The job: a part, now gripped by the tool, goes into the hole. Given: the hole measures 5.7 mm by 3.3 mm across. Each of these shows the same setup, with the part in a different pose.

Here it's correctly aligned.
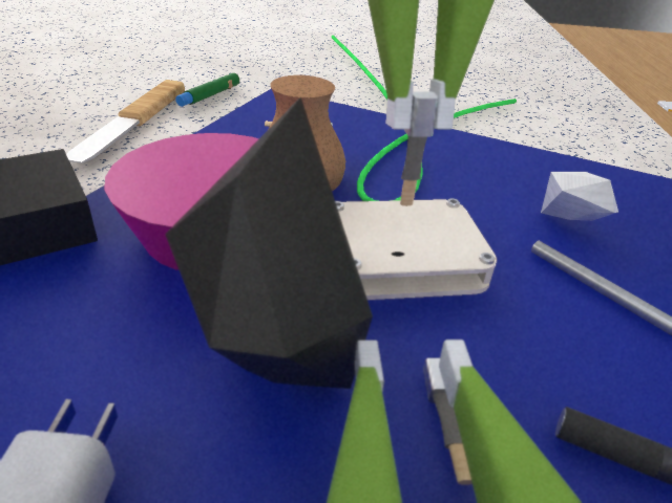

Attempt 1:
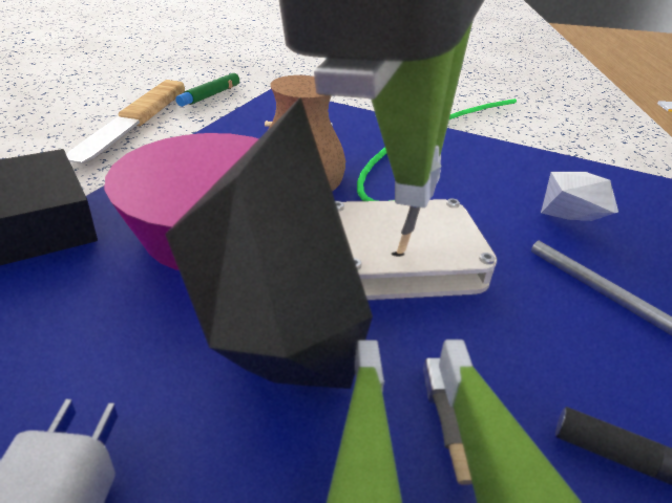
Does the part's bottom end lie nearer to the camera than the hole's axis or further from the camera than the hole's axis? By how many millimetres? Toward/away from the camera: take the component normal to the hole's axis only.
0.4 mm nearer
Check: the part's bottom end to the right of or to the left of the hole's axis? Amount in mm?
1.1 mm right
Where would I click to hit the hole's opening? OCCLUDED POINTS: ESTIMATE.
(398, 254)
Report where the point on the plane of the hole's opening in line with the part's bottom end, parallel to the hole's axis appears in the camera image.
(400, 255)
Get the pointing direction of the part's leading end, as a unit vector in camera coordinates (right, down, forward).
[-0.14, 0.70, 0.70]

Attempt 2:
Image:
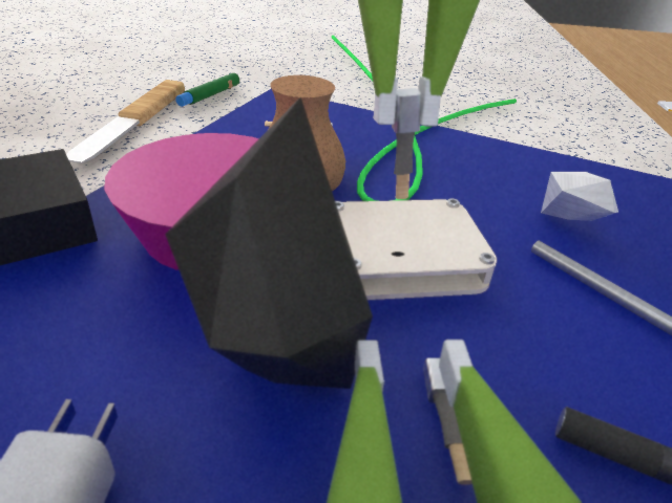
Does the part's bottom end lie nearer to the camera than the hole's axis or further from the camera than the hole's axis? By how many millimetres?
6.9 mm further
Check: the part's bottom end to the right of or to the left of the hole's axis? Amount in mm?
2.2 mm left
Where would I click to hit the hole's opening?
(398, 254)
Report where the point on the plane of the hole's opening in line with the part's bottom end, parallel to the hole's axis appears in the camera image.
(394, 244)
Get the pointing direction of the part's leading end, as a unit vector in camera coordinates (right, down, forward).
[0.03, 0.78, 0.62]

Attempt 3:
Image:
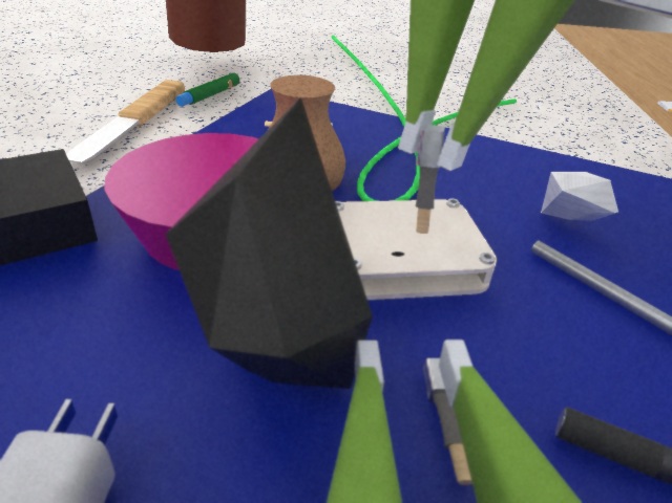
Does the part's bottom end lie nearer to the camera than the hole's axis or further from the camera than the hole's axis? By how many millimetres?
2.5 mm further
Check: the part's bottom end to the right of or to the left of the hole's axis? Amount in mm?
8.2 mm right
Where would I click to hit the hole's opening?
(398, 254)
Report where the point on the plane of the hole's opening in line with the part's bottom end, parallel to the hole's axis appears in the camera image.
(417, 254)
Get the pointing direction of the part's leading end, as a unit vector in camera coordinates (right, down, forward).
[0.00, 0.84, 0.54]

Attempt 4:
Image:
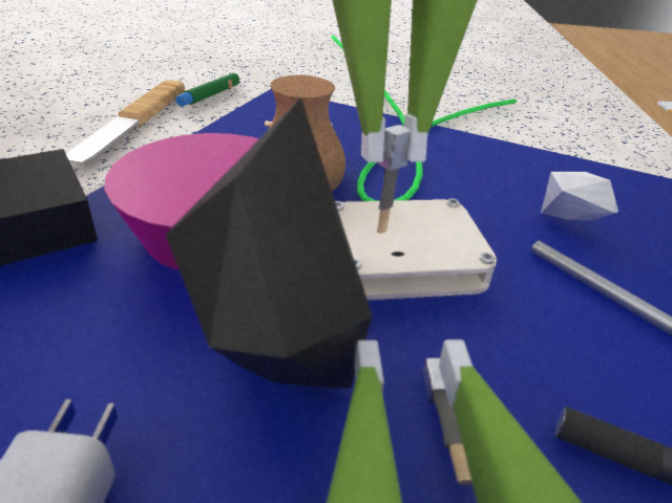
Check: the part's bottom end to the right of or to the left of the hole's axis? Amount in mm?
8.1 mm left
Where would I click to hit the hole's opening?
(398, 254)
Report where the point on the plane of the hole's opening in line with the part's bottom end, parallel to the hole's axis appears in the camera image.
(379, 251)
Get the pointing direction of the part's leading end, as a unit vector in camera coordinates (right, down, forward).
[-0.08, 0.81, 0.58]

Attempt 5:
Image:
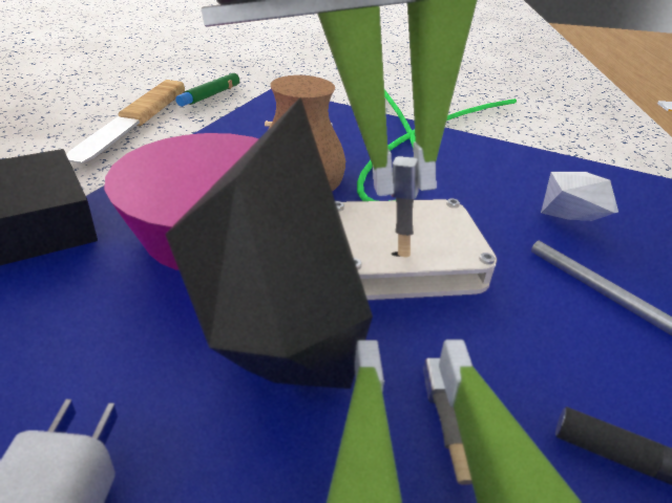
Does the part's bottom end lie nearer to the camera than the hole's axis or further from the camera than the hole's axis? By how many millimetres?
0.9 mm nearer
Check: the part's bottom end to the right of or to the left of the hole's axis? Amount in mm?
2.6 mm right
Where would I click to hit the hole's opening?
(398, 254)
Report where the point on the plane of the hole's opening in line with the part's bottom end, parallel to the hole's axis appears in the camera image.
(403, 256)
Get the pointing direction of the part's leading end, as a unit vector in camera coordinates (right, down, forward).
[0.07, 0.78, 0.62]

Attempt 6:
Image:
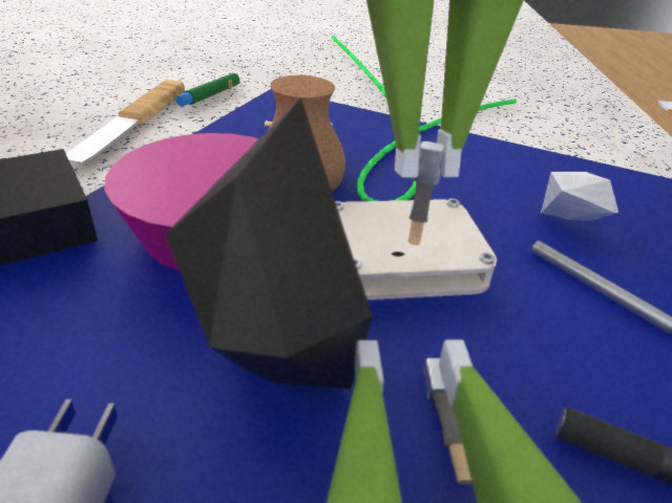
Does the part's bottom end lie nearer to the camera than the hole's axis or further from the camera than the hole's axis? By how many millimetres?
2.7 mm further
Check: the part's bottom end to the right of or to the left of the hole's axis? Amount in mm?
5.8 mm right
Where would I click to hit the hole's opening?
(398, 254)
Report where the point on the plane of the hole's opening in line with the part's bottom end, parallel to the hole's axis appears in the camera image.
(412, 252)
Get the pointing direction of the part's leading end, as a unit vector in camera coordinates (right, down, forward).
[-0.06, 0.80, 0.60]

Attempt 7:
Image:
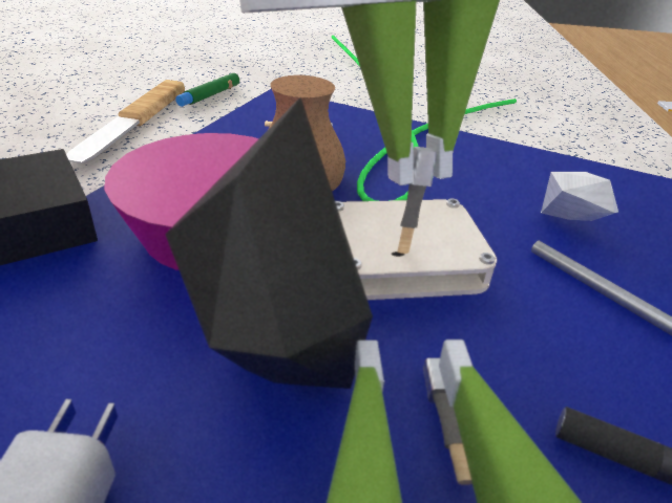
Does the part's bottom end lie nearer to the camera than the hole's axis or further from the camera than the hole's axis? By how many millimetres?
1.2 mm further
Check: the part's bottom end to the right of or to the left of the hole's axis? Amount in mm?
2.0 mm right
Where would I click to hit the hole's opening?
(398, 254)
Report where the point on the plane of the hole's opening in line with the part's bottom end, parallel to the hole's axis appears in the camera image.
(402, 253)
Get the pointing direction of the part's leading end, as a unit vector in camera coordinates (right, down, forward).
[-0.15, 0.91, 0.38]
